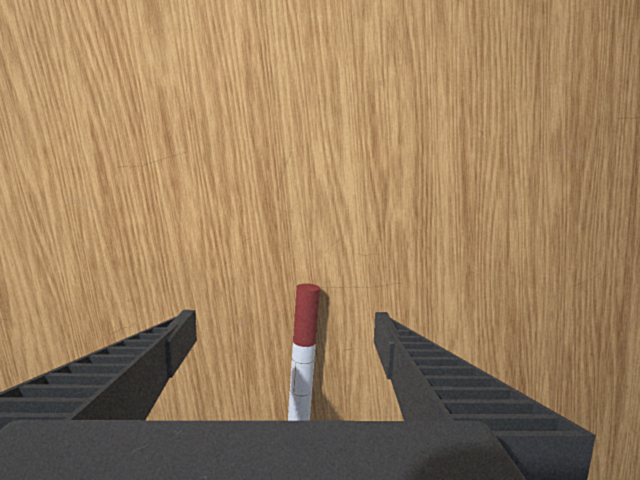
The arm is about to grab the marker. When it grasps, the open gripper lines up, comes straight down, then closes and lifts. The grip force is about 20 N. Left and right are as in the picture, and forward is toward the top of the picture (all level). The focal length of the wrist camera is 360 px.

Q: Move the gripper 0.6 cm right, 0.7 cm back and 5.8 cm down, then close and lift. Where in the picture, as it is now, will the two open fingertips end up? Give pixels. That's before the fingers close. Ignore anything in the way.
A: (235, 296) and (367, 298)

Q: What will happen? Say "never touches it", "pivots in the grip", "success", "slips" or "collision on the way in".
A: never touches it
